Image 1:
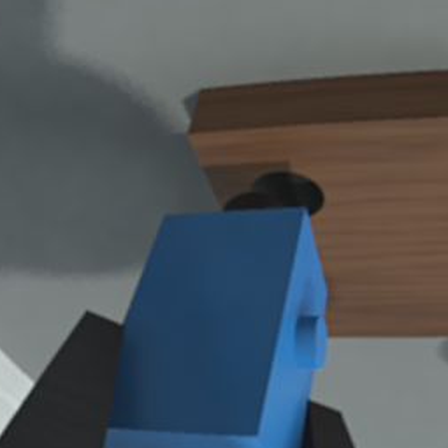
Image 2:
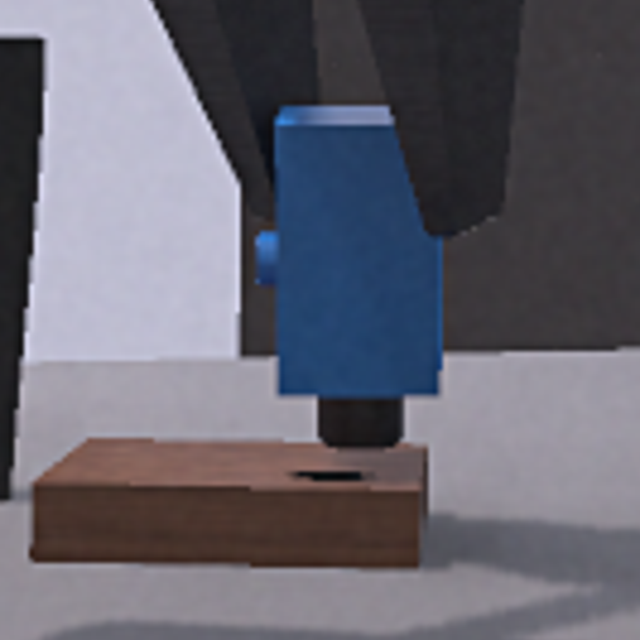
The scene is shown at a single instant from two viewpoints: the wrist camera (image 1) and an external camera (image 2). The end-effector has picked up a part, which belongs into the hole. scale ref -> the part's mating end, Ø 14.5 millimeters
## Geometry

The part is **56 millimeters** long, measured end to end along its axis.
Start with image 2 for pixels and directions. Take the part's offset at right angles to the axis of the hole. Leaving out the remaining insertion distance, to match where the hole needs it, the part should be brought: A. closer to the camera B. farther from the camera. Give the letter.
B
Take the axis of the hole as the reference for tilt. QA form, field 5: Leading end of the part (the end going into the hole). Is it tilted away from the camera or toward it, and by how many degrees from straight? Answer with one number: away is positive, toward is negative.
9°
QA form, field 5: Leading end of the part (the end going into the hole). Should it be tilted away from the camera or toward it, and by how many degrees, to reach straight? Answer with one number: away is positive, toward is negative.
-9°
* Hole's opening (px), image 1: [287, 196]
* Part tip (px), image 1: [257, 218]
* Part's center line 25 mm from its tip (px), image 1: [231, 314]
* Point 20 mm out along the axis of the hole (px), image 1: [273, 278]
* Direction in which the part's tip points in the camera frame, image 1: [0.15, -0.73, 0.67]
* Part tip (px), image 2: [361, 440]
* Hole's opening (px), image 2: [331, 476]
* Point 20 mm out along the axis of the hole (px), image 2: [332, 358]
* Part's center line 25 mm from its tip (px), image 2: [360, 296]
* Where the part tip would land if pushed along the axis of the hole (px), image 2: [360, 477]
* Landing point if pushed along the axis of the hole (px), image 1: [262, 193]
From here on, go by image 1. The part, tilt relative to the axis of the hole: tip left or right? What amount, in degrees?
3° right
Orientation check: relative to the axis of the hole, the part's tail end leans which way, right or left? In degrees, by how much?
3° left
